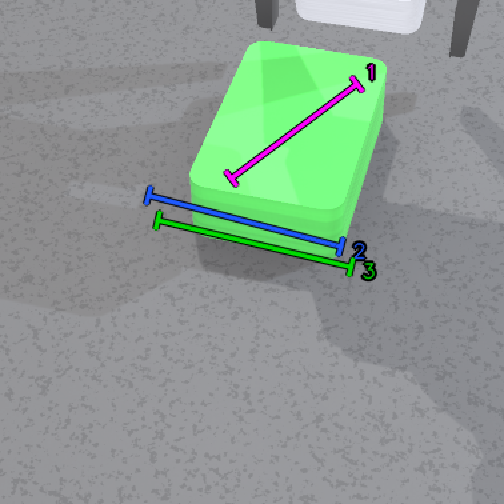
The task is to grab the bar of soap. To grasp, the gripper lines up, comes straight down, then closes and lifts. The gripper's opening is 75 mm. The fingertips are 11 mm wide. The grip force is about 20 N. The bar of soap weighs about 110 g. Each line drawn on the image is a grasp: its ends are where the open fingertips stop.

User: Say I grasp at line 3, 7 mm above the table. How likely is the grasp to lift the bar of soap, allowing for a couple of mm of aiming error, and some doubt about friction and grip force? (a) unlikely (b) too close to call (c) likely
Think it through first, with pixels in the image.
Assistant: Open fingertips: [157, 220] and [351, 267]
Way in: clear.
The fingers overlap it by 19 mm from their tips.
They only catch its edge, so the first finger pushes it aside.
Answer: a
